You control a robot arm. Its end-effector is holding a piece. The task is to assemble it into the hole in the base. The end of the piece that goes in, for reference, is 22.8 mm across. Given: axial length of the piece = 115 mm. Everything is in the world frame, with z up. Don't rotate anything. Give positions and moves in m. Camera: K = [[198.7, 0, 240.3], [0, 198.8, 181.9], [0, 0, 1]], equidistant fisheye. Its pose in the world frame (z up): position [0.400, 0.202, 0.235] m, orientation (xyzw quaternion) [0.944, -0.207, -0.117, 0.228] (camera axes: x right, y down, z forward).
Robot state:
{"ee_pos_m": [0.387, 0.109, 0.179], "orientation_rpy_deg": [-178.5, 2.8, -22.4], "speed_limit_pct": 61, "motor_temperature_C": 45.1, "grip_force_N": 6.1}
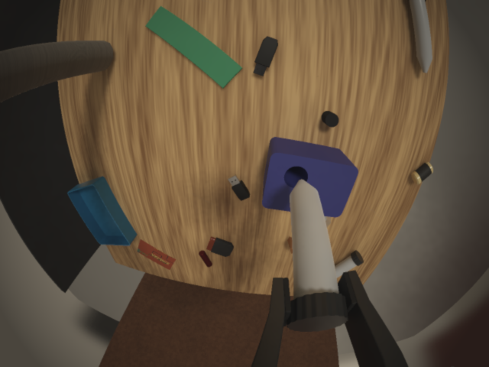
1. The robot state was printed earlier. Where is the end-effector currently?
[0.387, 0.109, 0.179]
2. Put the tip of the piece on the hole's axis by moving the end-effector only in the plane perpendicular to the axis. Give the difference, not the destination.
[-0.005, -0.010, 0.000]
